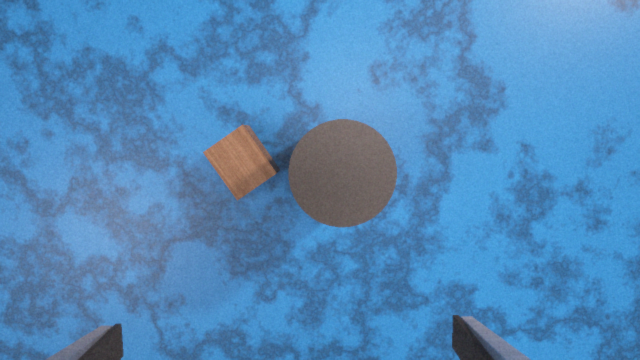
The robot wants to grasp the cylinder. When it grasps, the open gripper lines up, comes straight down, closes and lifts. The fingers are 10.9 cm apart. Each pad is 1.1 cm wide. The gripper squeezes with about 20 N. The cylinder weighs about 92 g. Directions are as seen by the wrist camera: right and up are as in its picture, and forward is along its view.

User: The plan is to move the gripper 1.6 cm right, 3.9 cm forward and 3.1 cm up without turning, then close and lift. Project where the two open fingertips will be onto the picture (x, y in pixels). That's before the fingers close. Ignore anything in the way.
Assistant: (202, 231) and (461, 225)

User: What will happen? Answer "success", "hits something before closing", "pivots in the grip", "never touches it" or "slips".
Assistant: slips
